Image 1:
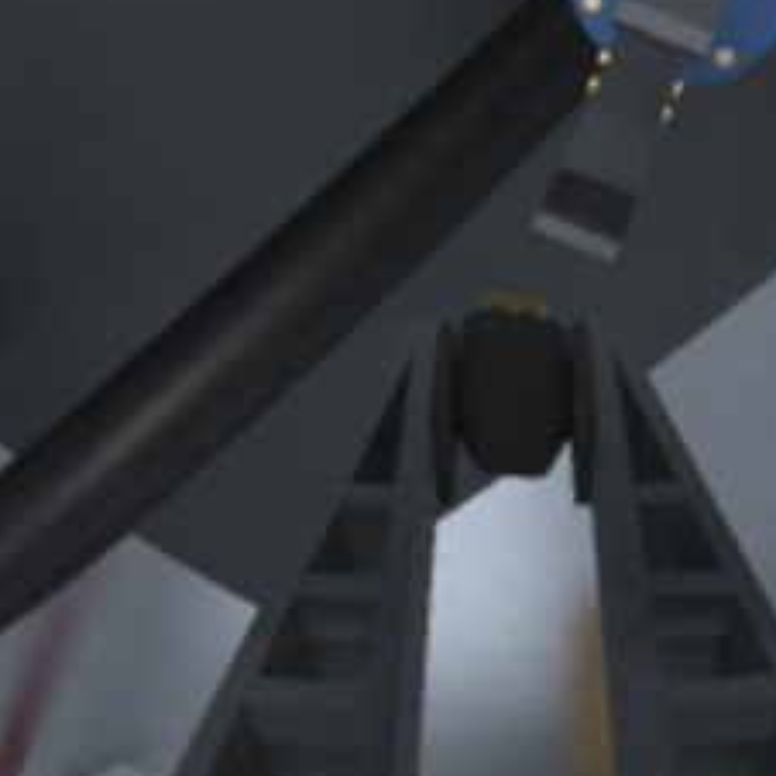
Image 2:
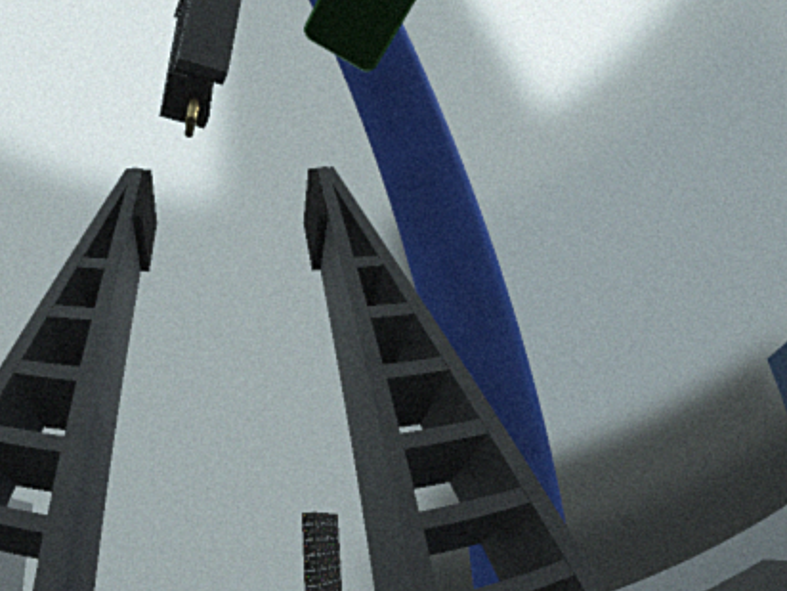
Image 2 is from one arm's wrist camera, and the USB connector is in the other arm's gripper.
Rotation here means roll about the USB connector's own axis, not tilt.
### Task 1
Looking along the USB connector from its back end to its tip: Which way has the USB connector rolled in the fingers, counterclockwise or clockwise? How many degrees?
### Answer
Clockwise, 10°

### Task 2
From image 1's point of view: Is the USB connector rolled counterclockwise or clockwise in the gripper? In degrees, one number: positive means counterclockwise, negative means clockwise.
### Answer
-10

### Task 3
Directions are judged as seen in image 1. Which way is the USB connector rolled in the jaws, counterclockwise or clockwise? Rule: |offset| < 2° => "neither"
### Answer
Clockwise
